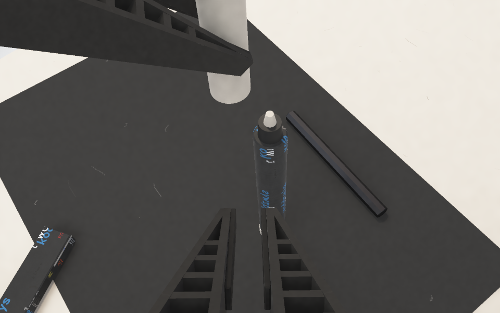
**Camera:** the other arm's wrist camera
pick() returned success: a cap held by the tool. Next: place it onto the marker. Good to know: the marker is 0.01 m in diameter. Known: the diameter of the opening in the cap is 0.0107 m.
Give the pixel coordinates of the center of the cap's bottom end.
(230, 88)

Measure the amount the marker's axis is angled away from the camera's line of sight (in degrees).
37 deg

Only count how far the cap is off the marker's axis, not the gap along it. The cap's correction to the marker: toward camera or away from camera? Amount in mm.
Toward camera, 4 mm.

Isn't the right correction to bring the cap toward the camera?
Yes

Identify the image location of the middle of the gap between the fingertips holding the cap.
(240, 42)

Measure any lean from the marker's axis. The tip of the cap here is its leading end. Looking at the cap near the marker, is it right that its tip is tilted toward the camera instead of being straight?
Yes

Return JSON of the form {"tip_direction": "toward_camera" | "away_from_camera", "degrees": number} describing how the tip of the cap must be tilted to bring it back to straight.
{"tip_direction": "away_from_camera", "degrees": 2}

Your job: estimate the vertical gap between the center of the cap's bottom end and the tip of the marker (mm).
11 mm

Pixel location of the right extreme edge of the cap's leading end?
(250, 87)

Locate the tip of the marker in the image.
(269, 113)

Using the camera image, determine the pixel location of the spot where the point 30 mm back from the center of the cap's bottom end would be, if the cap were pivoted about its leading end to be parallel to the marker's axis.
(222, 24)

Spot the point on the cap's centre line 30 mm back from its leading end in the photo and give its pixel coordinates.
(223, 21)

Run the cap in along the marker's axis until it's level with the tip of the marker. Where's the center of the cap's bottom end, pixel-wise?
(232, 107)

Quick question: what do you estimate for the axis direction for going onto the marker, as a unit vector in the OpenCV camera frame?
[0.05, 0.53, 0.85]

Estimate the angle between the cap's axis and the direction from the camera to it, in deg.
43 deg
